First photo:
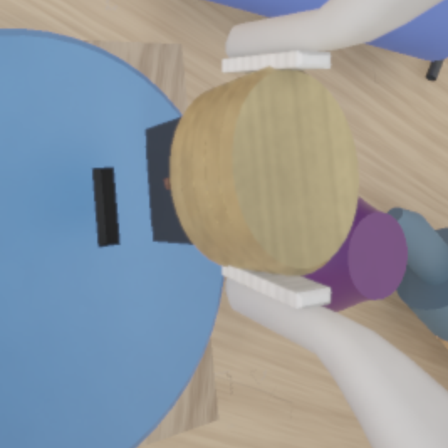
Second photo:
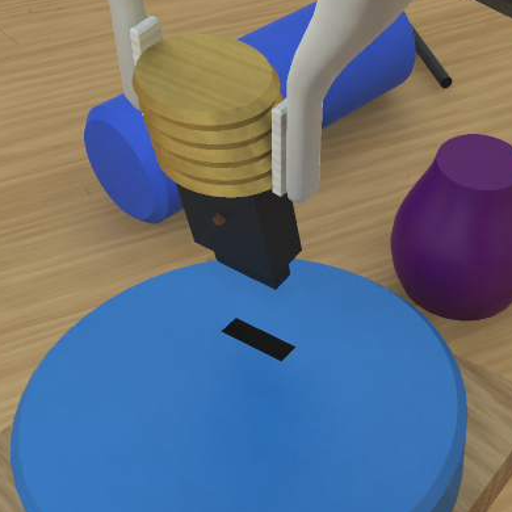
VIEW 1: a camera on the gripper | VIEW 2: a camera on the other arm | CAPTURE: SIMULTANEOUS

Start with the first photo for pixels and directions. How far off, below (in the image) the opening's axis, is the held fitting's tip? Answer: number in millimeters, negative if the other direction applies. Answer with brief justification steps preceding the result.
Tip at [159, 184], opening at [106, 206]
Gap along the axis ≈ 11.8 mm
Pushed straight in, it lands at [125, 188]
Its miss has a component of 15.5 px toward the top of the picture
Scale that way ≈ 5.96 px/mm
Offset = 15.5 / 5.96 = 2.6 mm
So: -2.6

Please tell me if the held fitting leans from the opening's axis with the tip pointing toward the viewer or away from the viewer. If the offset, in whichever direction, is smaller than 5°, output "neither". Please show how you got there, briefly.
Tip at [159, 184]
30 mm back along its center line: [253, 172]
If it were straight, that would be at [280, 169]
The difference has a component of 25.9 px toward the viewer
At about 6.66 px/mm, that's 25.9 / 6.66 = 3.9 mm
Its tail end leans asin(3.9 / 30) = 7° that way, so its tip points away from the viewer
So: Away

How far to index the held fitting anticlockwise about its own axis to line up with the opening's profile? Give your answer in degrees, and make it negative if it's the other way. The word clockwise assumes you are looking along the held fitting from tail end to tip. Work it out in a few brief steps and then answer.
Across its tip, its midline runs from [156, 145] to [161, 223]
Matched to the opening, that would run from [155, 145] to [162, 223]
So it's rolled about 1° clockwise
So: +1

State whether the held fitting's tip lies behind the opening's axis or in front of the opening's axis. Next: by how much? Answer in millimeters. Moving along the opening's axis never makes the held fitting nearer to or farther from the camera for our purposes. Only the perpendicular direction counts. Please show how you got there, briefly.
The first photo: tip at [159, 184], opening at [106, 206]
The second photo: tip at [253, 268], opening at [258, 339]
Let g be the gap along the axis, d the offset away from the first photo's camera, and s the offset downward in the first photo
s ≈ -2.6 mm
In the first photo it looks 8.3 mm out along the axis: 0.41 g + 0.91 d + 0.03 s = 8.3
In the second photo it looks 11.6 mm out along the axis: 0.71 g + 0.51 d - 0.49 s = 11.6
Solving: g = 11.7 mm, d = 3.9 mm
So: Behind, 3.9 mm

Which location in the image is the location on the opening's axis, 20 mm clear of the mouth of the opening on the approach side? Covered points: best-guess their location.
[164, 201]

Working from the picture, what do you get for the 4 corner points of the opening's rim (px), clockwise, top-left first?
[91, 168], [114, 166], [120, 244], [98, 247]

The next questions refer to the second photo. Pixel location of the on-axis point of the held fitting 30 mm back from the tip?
[216, 126]

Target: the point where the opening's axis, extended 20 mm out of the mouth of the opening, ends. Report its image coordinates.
[246, 249]

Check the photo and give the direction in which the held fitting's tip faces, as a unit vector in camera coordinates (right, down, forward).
[0.07, 0.62, 0.78]

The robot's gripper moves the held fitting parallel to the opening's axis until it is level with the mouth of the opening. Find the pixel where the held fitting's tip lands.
[260, 320]
